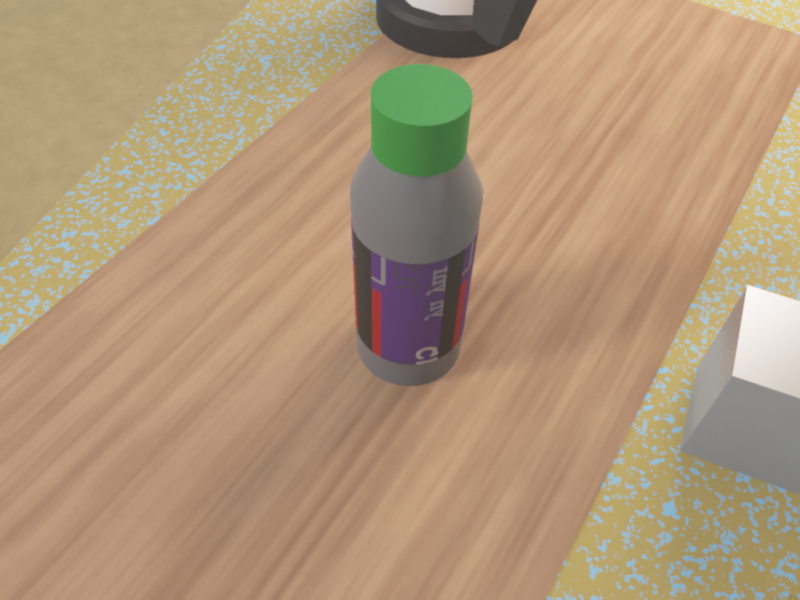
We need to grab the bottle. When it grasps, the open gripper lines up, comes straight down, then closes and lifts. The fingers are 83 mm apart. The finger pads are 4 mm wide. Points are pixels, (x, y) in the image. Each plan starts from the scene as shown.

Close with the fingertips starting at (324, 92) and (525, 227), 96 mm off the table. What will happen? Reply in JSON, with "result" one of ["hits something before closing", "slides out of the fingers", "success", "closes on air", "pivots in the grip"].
{"result": "success"}

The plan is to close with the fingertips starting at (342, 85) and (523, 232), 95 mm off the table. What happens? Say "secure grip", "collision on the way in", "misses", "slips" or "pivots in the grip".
secure grip

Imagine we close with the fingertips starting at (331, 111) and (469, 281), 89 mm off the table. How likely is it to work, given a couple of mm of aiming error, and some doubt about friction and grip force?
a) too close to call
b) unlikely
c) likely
a

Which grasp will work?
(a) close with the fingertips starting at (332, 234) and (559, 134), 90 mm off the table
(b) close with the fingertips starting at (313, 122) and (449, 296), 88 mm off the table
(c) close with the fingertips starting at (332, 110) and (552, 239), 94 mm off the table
(c)

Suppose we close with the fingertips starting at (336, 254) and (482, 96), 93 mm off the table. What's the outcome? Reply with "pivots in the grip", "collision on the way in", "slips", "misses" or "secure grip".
secure grip

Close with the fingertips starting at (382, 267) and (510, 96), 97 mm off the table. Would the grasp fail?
Yes

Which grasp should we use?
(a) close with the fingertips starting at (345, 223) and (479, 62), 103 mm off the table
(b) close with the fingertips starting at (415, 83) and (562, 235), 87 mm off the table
(a)

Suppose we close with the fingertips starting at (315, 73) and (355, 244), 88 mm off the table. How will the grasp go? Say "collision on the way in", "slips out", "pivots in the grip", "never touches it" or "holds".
never touches it

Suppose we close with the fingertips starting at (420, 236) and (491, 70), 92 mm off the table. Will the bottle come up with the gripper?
No
